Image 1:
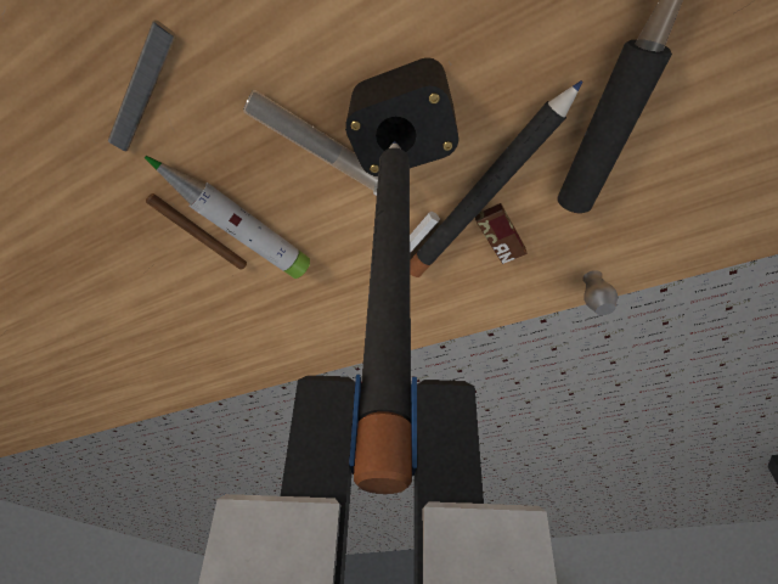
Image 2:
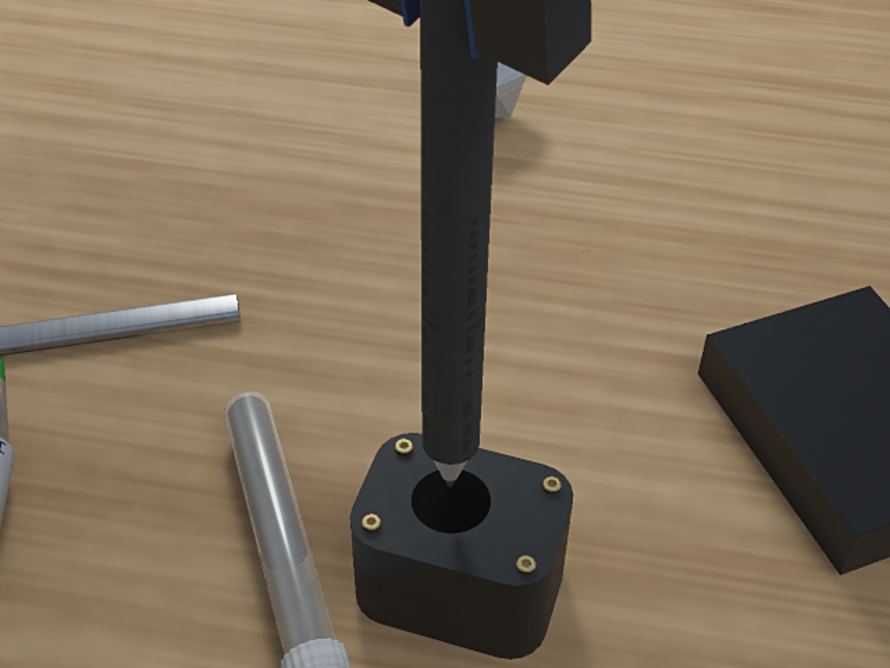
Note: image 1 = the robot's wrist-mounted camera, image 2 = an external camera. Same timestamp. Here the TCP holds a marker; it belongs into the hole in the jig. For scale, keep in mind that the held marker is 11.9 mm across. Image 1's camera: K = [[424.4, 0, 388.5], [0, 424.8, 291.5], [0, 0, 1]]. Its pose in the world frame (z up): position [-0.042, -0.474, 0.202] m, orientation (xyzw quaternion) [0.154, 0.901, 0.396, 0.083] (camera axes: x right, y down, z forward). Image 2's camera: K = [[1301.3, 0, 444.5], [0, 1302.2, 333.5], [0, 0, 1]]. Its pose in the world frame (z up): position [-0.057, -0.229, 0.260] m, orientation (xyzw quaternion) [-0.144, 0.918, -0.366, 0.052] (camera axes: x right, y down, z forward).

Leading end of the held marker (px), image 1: (395, 143)
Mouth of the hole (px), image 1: (396, 136)
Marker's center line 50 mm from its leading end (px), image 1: (392, 216)
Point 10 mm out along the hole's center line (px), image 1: (395, 148)
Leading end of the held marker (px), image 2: (449, 484)
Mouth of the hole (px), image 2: (451, 500)
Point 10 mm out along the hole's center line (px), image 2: (451, 472)
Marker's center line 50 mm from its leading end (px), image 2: (453, 322)
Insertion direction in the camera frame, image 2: [-0.01, 0.69, 0.73]
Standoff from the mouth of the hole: 5.6 mm
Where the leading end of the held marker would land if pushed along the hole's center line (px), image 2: (449, 500)
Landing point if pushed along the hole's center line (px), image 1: (395, 136)
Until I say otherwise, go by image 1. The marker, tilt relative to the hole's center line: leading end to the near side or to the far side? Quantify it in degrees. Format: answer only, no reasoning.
0 deg
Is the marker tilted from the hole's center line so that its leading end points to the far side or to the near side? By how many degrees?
0 deg
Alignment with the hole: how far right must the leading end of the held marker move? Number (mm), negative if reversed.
0.3
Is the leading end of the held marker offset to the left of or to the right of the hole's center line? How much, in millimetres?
Left, 0.3 mm
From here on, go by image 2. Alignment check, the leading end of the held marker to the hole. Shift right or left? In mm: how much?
Right, 0.3 mm
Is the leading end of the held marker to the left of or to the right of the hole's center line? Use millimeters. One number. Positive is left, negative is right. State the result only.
0.3
